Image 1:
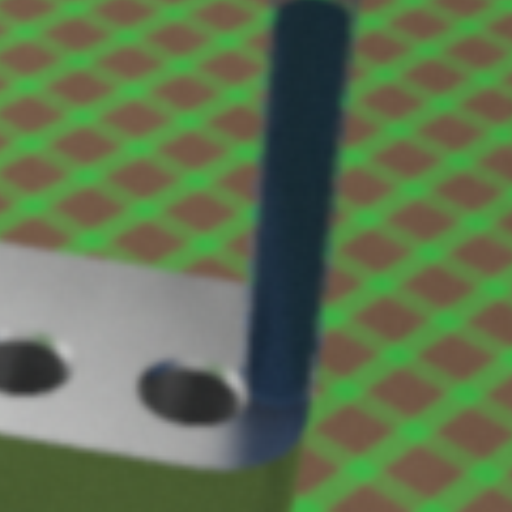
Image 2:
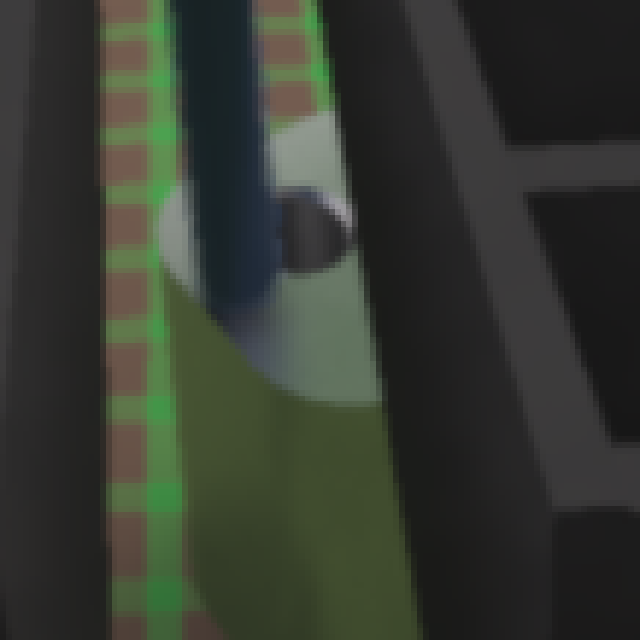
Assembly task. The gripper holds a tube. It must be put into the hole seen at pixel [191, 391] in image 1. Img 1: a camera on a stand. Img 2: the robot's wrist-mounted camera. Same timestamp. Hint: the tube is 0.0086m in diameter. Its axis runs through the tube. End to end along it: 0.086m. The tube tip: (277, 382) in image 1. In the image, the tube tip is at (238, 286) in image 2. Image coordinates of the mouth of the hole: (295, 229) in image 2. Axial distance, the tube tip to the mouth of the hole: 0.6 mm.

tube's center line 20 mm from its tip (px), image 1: (291, 243)
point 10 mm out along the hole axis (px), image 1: (201, 318)
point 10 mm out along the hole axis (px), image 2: (290, 149)
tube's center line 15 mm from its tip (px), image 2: (225, 150)
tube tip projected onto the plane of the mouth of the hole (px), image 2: (239, 290)
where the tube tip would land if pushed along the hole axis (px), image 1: (277, 387)

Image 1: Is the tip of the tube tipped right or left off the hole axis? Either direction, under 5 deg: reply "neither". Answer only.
neither

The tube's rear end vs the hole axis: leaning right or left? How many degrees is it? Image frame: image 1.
3 deg left

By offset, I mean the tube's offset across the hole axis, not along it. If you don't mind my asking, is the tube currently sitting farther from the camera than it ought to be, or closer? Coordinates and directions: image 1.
farther

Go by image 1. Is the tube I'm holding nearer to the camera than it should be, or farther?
It's farther than it should be.

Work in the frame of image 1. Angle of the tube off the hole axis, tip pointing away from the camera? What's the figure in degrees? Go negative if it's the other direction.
6

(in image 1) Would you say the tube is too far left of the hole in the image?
No

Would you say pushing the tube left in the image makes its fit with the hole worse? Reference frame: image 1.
No
